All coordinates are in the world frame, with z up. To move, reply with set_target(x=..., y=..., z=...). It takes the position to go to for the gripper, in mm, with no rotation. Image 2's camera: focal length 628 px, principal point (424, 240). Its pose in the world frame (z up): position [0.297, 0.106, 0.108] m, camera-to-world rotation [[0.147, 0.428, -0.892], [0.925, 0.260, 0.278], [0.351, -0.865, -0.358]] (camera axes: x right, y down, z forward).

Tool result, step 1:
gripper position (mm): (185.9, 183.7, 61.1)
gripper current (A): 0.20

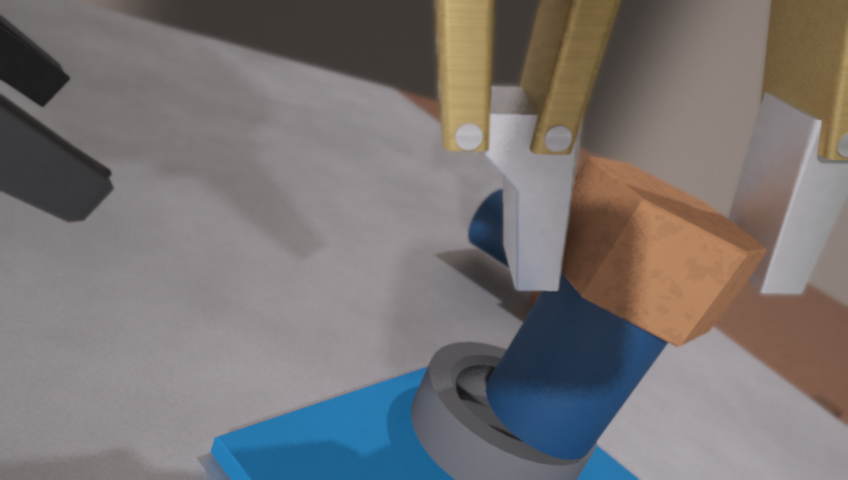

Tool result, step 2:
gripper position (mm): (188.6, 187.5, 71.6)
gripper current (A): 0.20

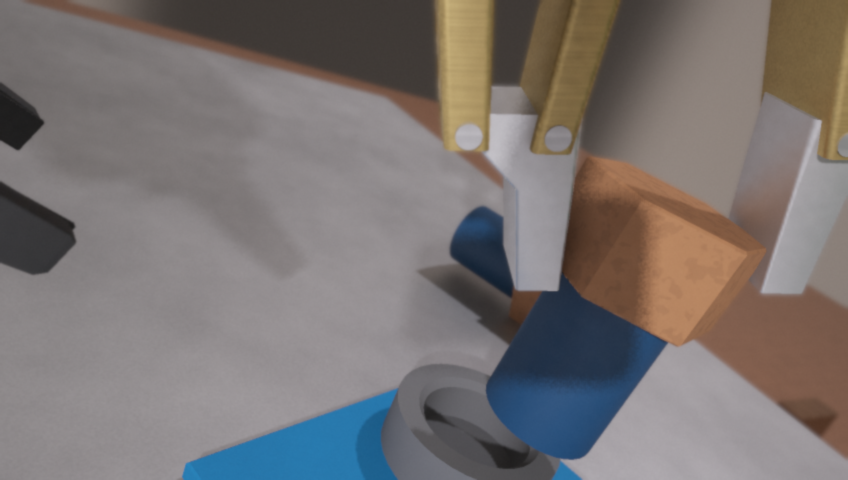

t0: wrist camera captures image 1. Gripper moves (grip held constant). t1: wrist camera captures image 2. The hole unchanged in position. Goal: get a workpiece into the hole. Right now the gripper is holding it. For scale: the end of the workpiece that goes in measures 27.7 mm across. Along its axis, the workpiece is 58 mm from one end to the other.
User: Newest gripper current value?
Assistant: 0.20 A
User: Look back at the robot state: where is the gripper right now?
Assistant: (188.6, 187.5, 71.6)
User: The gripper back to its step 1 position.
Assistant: set_target(x=185.9, y=183.7, z=61.1)
